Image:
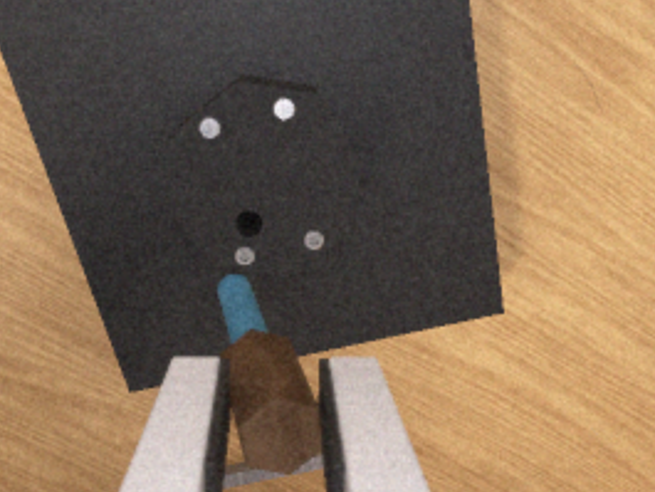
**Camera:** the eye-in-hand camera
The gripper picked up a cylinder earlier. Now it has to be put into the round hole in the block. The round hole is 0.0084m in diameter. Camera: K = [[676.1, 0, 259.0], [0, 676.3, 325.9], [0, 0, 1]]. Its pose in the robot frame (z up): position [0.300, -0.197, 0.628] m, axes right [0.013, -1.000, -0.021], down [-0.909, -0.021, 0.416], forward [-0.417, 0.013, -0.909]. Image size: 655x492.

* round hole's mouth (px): (249, 223)
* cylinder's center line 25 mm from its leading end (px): (249, 337)
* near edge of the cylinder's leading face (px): (236, 274)
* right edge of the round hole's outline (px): (262, 225)
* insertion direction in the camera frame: [0.02, -0.42, 0.91]
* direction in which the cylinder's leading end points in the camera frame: [-0.16, -0.45, 0.88]
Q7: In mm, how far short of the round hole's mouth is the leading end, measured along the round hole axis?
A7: Hard to tell at this size: roughly 37 to 59 mm. A closer look would settle it.
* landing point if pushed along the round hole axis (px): (243, 227)
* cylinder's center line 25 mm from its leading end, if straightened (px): (227, 333)
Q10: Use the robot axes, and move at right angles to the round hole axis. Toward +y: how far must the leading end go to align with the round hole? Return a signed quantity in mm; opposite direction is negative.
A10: -2
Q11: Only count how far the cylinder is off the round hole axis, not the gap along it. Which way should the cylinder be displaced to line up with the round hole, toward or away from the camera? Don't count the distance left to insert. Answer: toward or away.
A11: toward
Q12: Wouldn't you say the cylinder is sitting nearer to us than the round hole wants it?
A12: No
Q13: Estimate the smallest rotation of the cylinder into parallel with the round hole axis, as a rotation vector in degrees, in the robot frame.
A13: [-11, 2, 0]
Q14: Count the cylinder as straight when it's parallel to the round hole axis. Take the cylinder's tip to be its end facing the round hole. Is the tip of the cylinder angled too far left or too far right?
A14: Too far left
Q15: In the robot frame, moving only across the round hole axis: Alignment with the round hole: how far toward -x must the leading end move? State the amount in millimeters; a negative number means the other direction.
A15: -1
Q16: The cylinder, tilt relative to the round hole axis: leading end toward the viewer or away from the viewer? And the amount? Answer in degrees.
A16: 1° toward
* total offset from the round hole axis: 2 mm
